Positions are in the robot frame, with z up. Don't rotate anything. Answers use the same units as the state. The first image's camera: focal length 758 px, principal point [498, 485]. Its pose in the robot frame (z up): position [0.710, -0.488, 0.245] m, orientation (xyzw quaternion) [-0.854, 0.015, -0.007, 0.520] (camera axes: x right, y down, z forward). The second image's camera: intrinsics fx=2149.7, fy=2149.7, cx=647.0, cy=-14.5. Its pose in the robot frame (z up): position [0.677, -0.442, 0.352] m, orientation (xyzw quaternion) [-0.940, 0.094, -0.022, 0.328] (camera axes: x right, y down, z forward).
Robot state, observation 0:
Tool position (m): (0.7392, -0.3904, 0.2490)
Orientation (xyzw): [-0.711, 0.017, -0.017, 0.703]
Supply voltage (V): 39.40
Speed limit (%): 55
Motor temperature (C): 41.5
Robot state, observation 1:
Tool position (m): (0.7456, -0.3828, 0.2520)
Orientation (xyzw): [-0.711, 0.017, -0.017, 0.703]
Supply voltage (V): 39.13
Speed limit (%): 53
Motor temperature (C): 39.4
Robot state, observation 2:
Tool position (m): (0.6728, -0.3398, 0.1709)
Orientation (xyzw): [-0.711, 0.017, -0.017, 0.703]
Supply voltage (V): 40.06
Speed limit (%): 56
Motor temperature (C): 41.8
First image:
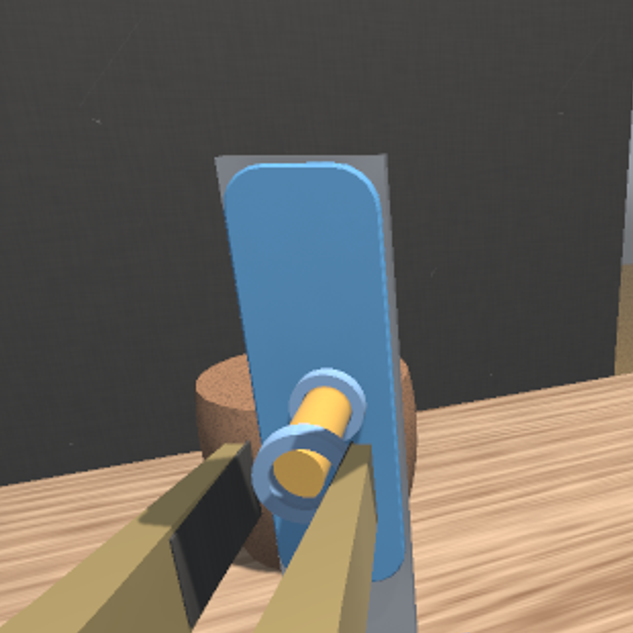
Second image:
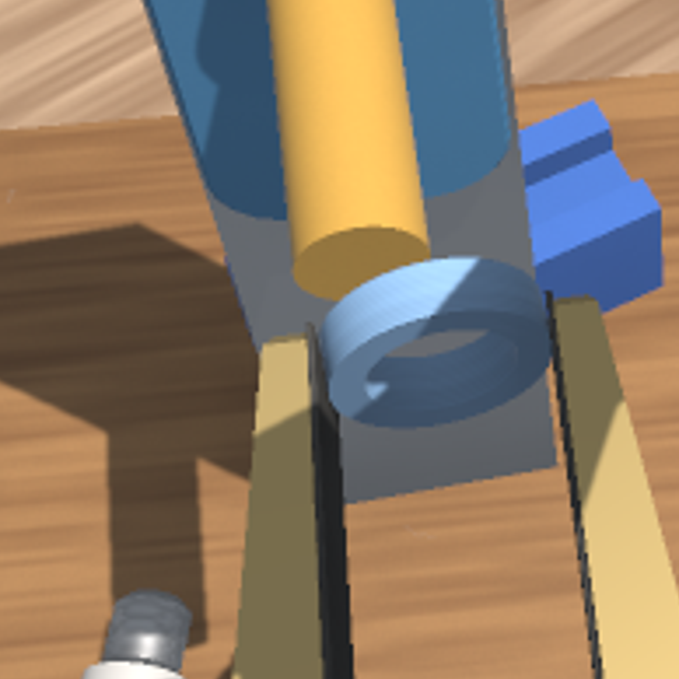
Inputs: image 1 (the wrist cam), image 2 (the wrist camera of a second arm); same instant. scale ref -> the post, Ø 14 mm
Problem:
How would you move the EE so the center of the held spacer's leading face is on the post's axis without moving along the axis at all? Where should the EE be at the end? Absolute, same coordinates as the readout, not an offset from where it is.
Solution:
(0.6664, -0.3398, 0.1628)

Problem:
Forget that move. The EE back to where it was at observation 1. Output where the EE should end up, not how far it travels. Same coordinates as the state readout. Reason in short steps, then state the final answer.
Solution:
Now at (0.6728, -0.3398, 0.1709)
Move by (0.0728, -0.0430, 0.0811)
x: 0.6728 + 0.0728 = 0.7456
y: -0.3398 - 0.0430 = -0.3828
z: 0.1709 + 0.0811 = 0.2520
So: (0.7456, -0.3828, 0.2520)
